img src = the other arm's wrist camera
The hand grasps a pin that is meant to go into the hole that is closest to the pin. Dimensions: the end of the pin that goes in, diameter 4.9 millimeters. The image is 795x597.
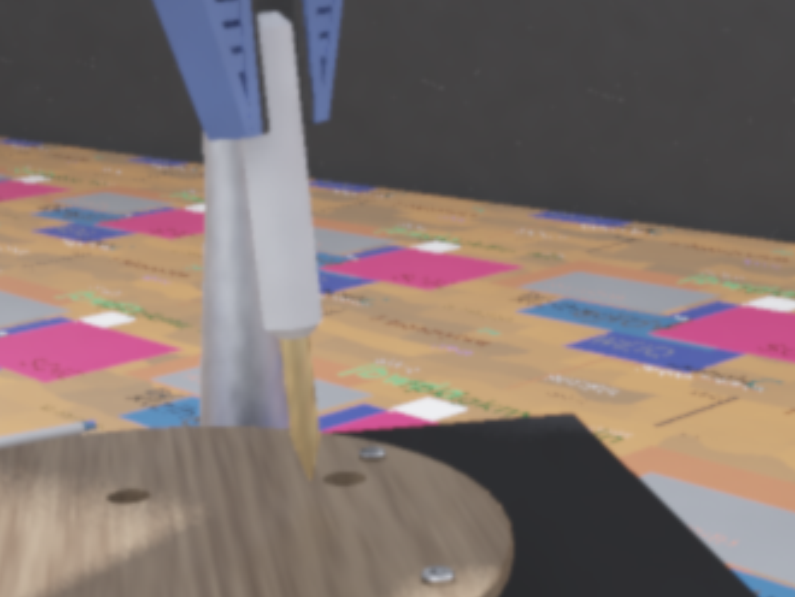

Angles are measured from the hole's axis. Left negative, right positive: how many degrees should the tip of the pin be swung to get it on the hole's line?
-4°
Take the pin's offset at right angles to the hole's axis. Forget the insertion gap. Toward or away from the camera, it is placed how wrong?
Too much toward the camera
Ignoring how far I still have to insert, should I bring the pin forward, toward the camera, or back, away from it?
I should bring it back.
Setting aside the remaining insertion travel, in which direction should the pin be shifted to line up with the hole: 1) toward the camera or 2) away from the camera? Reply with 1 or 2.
2
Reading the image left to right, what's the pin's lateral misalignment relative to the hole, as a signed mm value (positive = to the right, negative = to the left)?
-5.8 mm
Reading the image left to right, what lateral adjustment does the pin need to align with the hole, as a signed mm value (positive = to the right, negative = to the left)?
+5.8 mm
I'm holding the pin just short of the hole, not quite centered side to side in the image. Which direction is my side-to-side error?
Leftward.
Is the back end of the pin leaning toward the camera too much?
No
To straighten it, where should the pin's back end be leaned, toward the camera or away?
It should be leaned toward the camera.
